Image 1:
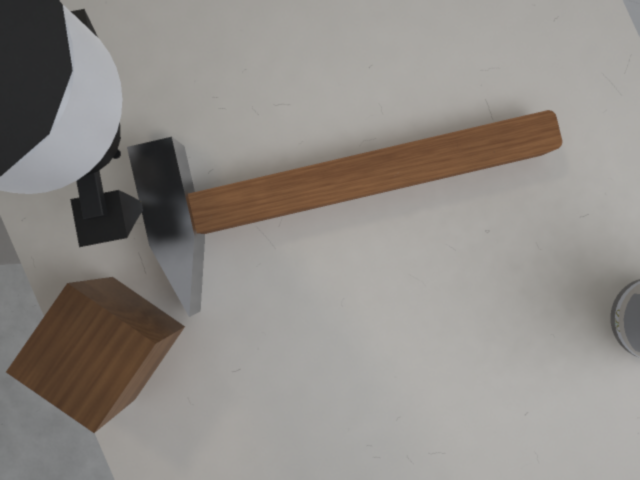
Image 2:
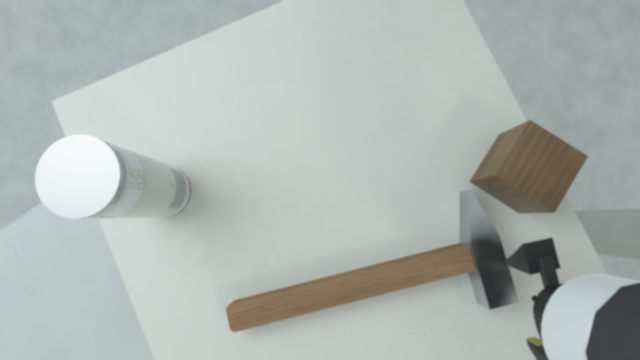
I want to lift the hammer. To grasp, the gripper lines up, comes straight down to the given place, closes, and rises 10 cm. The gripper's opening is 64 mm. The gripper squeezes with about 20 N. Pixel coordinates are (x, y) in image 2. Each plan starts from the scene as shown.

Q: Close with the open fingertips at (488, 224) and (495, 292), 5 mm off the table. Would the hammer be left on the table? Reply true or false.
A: true

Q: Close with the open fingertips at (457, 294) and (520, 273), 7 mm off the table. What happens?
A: It's held firmly, and lifts cleanly.

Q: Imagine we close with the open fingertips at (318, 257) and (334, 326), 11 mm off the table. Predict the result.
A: It swings in the fingers, since they grip too far from its center of mass.

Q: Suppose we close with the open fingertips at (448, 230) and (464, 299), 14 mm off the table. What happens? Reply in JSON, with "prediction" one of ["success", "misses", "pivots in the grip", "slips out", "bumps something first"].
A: {"prediction": "success"}
